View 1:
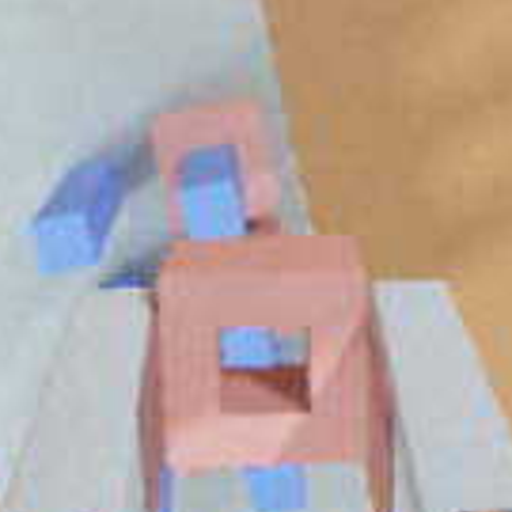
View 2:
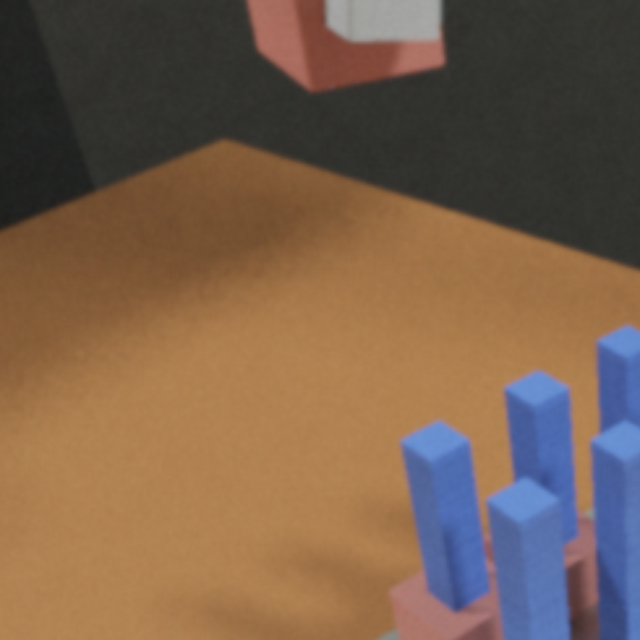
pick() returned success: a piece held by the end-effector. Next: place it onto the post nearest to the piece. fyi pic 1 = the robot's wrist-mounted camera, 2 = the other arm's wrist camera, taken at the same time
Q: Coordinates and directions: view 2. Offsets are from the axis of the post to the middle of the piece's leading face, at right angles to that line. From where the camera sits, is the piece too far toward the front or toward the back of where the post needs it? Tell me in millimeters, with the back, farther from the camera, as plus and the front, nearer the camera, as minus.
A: +7.8 mm

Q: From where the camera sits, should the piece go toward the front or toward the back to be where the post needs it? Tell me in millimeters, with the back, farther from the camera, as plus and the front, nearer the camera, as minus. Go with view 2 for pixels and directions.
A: -7.8 mm

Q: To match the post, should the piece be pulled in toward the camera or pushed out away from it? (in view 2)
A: Pulled in

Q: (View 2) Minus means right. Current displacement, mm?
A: 3.8 mm

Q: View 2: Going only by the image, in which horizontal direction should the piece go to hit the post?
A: Rightward
